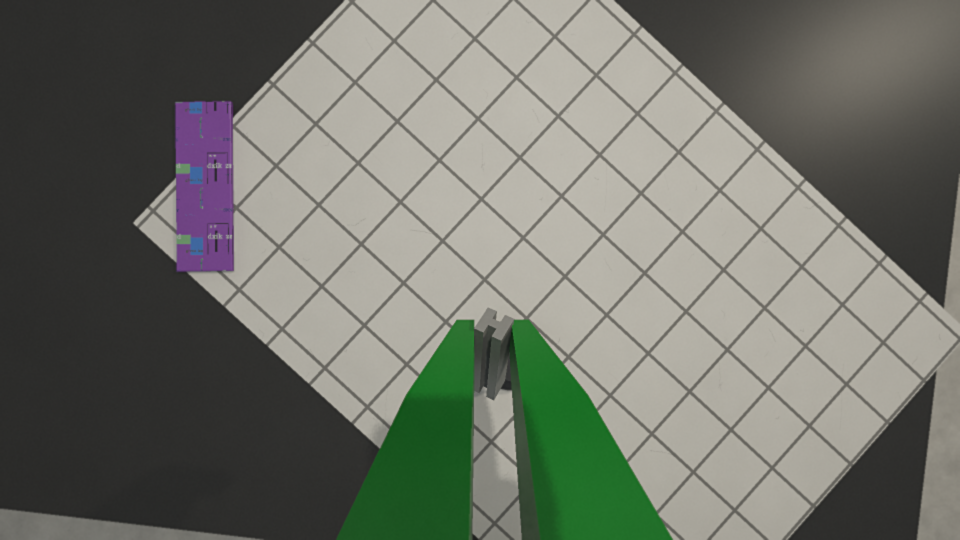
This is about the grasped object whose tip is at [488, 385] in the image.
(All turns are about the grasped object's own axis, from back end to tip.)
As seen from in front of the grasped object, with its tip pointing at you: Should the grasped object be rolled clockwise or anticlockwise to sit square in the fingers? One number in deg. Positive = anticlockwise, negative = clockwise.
-28
